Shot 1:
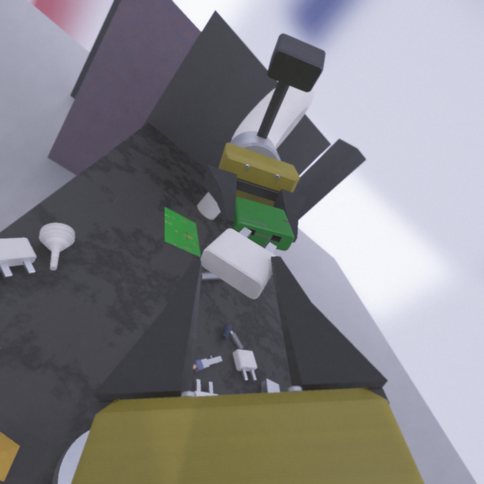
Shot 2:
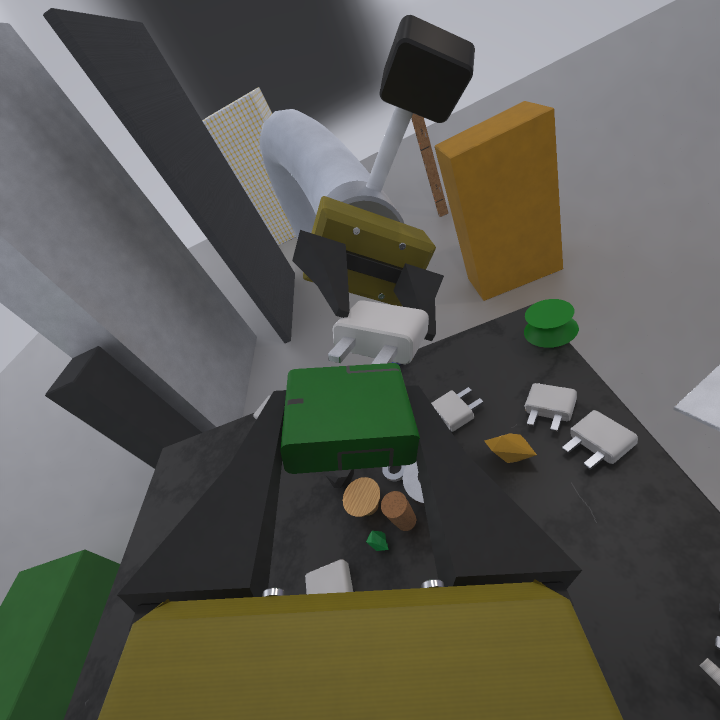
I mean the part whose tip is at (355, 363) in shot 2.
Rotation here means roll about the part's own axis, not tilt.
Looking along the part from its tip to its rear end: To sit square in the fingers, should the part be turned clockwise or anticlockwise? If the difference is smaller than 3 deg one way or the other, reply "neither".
clockwise
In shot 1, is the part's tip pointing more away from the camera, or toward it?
away
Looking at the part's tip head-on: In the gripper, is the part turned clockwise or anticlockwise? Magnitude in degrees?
23.5 deg anticlockwise
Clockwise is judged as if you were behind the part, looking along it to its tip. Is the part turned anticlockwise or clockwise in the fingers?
clockwise
